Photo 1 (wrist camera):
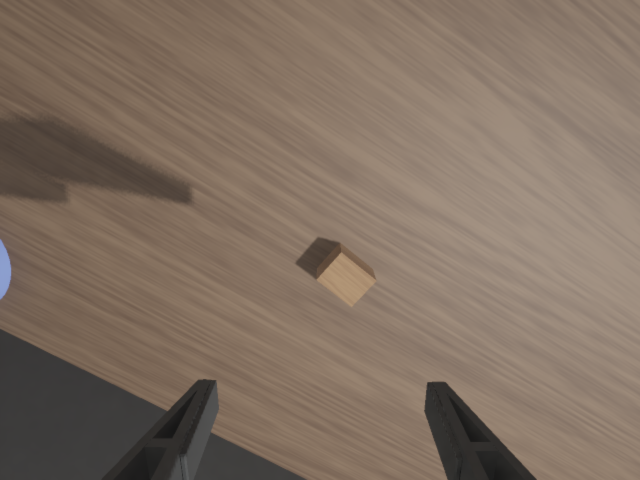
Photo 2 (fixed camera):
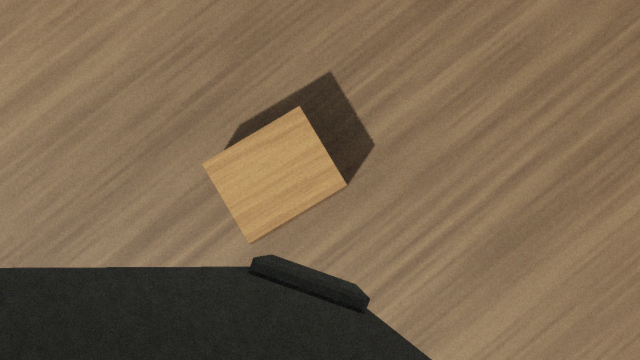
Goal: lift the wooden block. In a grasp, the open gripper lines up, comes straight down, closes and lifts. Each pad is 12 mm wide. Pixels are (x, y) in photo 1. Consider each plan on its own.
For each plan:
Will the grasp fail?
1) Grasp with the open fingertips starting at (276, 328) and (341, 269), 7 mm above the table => Yes
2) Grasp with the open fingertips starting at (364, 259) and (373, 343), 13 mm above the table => Yes
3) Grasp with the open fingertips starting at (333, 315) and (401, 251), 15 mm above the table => No
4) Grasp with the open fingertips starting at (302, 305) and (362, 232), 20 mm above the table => No
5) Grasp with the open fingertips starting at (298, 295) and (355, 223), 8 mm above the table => No
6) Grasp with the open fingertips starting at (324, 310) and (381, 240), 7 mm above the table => No
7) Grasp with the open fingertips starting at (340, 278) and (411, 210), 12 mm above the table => Yes
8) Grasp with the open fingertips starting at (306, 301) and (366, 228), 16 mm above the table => No
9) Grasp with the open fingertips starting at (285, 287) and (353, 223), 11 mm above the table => Yes
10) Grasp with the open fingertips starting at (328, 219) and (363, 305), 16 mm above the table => No
